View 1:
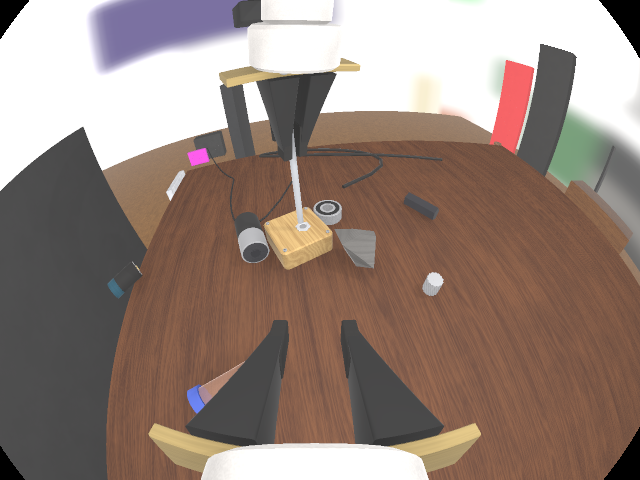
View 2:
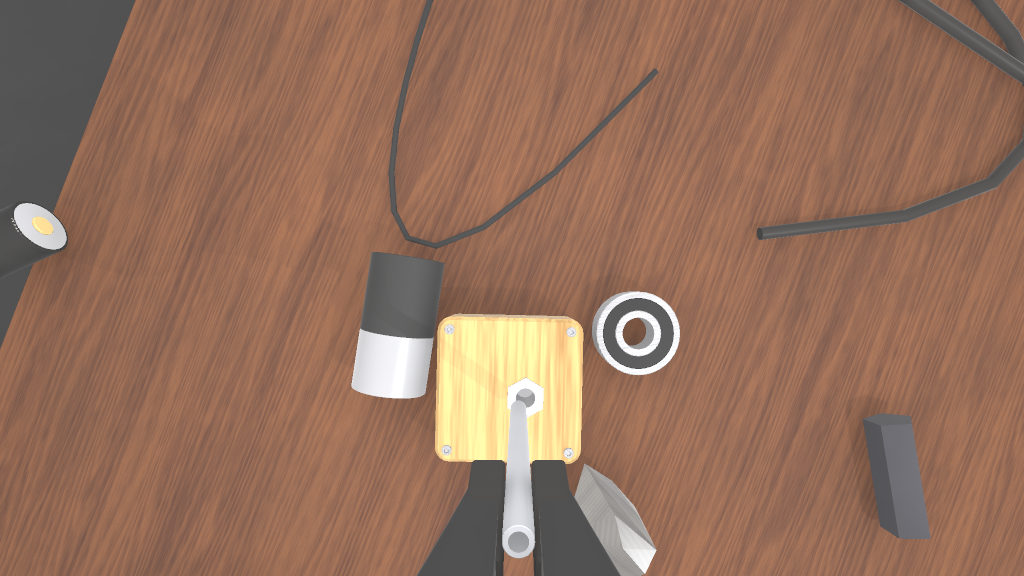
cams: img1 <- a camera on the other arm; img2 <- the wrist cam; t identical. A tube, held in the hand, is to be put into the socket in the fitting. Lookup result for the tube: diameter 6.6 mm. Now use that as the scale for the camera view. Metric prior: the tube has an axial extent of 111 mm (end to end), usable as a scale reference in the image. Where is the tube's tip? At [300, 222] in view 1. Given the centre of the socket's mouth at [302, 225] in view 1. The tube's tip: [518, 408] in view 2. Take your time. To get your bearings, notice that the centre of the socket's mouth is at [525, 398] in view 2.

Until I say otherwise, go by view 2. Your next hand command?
Shift the tube 3.1 mm right and 2.2 mm up in the image. Then guide it straight in.
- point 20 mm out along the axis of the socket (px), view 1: [301, 212]
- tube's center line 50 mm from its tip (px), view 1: [295, 183]
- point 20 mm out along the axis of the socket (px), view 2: [526, 409]
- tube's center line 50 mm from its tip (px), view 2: [518, 445]
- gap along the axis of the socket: 9.0 mm
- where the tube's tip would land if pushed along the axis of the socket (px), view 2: [518, 403]
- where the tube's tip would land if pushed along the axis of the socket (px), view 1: [301, 227]

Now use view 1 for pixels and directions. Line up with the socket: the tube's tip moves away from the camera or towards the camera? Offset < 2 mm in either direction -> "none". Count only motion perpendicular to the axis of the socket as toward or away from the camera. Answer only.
away

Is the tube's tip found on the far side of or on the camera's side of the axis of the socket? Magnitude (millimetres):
camera's side, 3.3 mm
